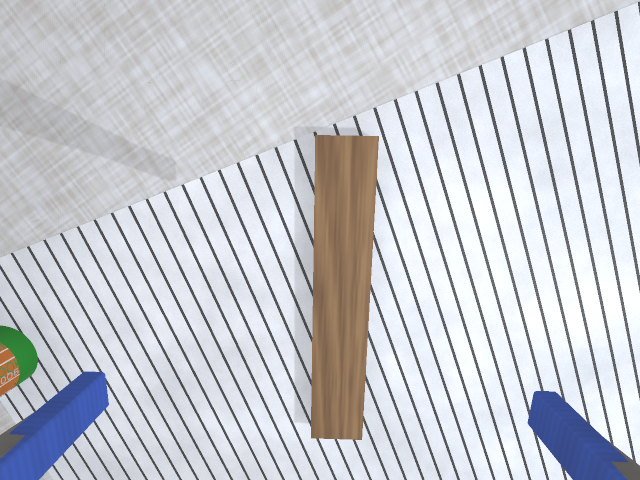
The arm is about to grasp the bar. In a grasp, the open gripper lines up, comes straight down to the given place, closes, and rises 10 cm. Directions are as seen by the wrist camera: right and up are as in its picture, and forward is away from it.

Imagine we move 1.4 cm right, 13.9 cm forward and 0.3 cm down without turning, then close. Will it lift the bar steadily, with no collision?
Yes

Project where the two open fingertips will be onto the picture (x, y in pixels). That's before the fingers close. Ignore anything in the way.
(261, 299) and (416, 305)
